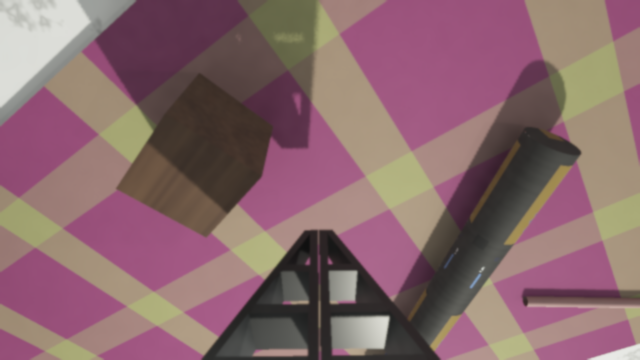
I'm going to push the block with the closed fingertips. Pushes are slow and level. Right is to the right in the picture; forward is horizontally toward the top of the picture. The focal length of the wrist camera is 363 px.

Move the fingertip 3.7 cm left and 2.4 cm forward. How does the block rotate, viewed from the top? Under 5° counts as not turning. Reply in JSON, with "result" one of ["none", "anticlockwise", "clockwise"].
{"result": "clockwise"}

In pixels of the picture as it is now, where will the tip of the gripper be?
(177, 174)

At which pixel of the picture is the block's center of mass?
(202, 154)
